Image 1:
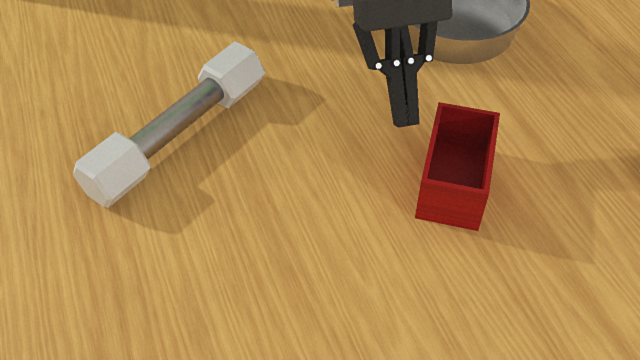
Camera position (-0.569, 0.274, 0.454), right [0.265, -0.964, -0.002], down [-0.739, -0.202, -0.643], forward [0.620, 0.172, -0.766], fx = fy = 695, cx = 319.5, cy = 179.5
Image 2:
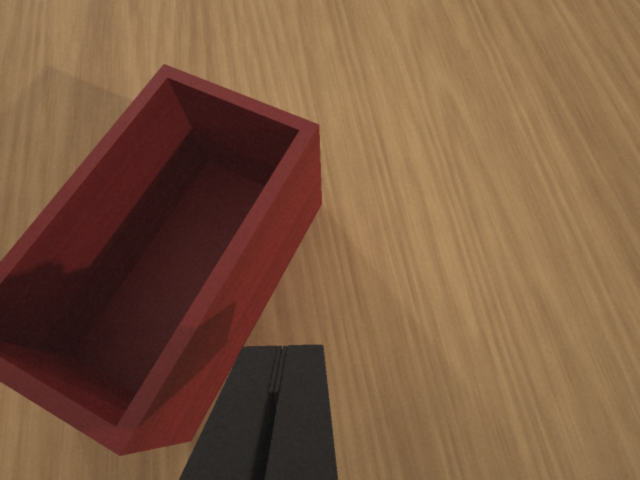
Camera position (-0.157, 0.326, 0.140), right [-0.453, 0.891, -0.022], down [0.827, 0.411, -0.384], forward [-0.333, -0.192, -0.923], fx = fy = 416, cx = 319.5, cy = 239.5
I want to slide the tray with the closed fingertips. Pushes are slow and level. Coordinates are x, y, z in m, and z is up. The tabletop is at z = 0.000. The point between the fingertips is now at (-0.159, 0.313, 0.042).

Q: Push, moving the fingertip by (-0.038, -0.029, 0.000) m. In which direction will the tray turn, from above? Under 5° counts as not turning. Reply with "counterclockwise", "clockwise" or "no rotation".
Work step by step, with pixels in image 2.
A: The push goes from (284, 376) to (257, 193).
In image 2, it goes mostly up.
The center of mass is at (181, 259). Projected to the push's height, it's at (153, 230).
The push's line passes right of the center of mass.
Pushing up, right of the center of mass, turns it counterclockwise.
Answer: counterclockwise

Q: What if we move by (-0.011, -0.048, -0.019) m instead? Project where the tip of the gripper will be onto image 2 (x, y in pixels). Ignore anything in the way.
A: (168, 270)

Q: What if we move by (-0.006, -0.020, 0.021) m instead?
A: (196, 290)

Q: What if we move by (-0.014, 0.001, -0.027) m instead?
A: (319, 339)
